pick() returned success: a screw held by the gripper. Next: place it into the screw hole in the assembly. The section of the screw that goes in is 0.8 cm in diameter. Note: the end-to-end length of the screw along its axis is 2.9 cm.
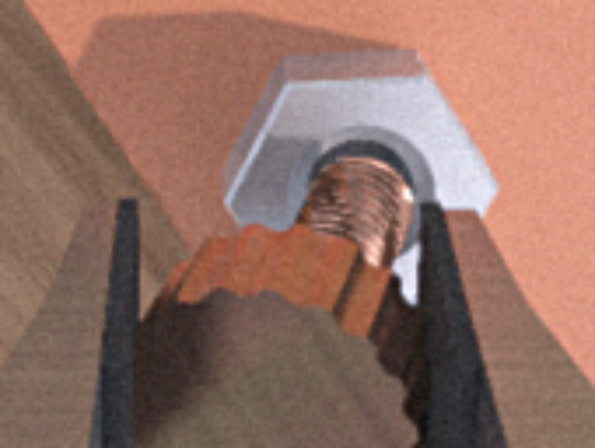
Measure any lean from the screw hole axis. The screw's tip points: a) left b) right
b

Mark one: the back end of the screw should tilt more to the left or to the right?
right

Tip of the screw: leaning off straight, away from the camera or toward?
Toward

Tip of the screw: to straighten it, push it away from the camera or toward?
Away
